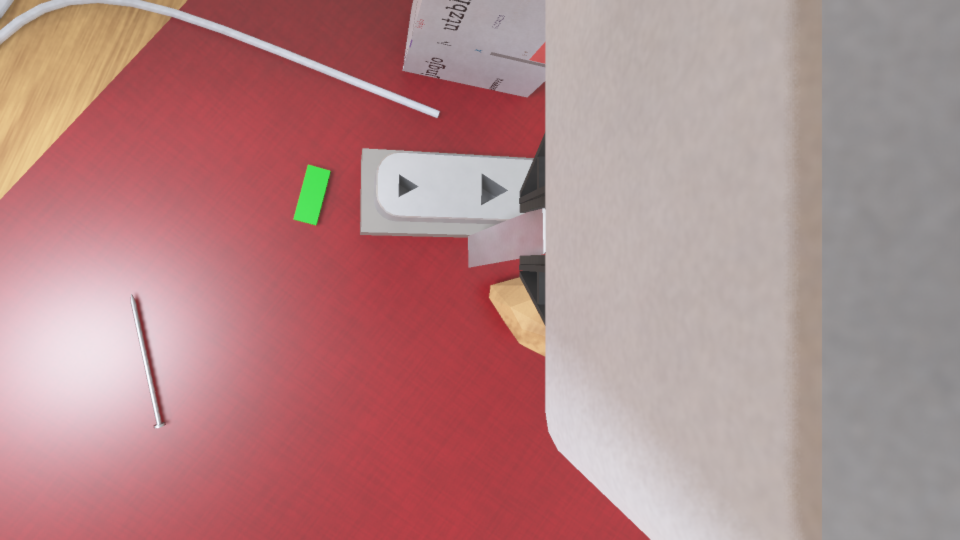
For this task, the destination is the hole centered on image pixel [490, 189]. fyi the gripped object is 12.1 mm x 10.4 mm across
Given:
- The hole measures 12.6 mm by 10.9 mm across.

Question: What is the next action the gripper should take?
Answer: Tilt the gripped object's tail end 2.2° to the left and 3.1° toward the bottom of the picture, pivoting on its leading end. Shift the gripped object 6.2 mm to the right and 24.4 mm toward the top of the picture. Then push it straight in.
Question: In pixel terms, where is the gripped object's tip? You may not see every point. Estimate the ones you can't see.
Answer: (476, 252)
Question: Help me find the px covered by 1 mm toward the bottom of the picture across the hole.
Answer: 2.6
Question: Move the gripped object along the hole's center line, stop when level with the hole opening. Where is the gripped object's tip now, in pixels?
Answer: (474, 252)
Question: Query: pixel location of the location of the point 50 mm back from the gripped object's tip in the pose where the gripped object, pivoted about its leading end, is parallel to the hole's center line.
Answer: (512, 249)
